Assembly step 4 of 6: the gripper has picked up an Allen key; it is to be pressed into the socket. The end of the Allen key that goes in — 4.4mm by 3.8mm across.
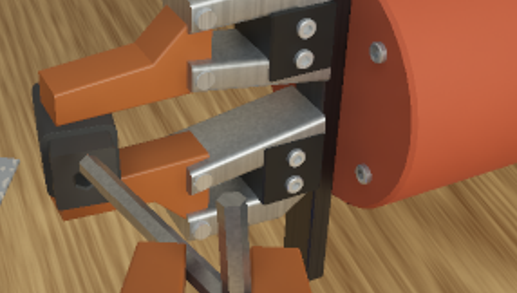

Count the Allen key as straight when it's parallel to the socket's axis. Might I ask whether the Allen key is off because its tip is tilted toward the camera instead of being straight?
No

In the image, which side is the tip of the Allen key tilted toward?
Left

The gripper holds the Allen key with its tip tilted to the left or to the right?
The tip is tilted to the left.

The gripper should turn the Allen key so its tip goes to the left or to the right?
So the tip goes to the right.

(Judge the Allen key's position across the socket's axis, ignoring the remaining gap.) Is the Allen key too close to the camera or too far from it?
Too close
